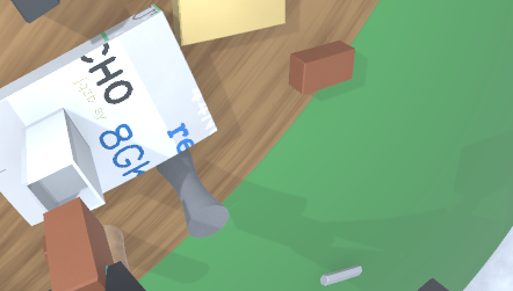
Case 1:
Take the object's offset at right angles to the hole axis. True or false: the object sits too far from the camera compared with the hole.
True

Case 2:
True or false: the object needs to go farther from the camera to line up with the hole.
False

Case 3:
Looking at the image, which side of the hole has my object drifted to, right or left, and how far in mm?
Right, 1.7 mm

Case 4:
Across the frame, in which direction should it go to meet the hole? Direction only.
left

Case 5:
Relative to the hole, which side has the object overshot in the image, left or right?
Right
